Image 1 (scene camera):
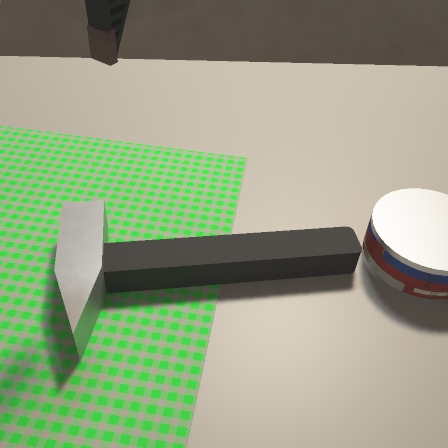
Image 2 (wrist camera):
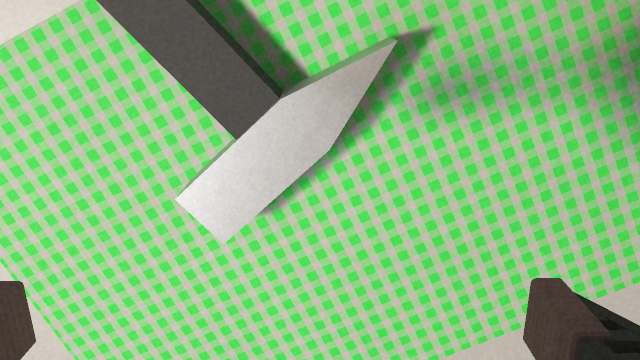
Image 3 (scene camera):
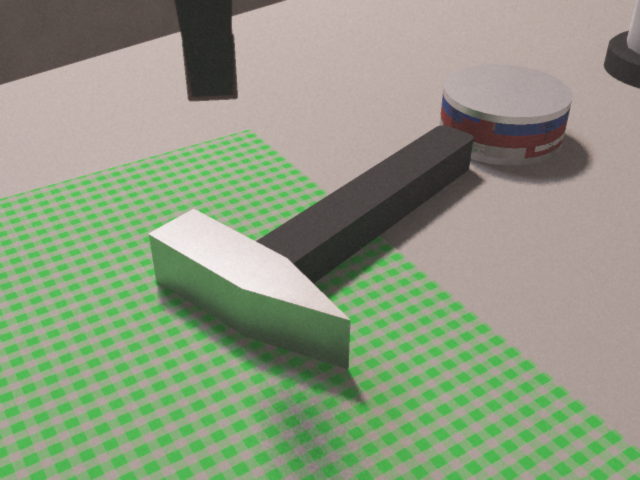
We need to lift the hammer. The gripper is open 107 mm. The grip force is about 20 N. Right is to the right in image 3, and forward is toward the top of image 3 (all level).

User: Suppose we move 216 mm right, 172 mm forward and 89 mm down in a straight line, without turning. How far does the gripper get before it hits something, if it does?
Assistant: All the way
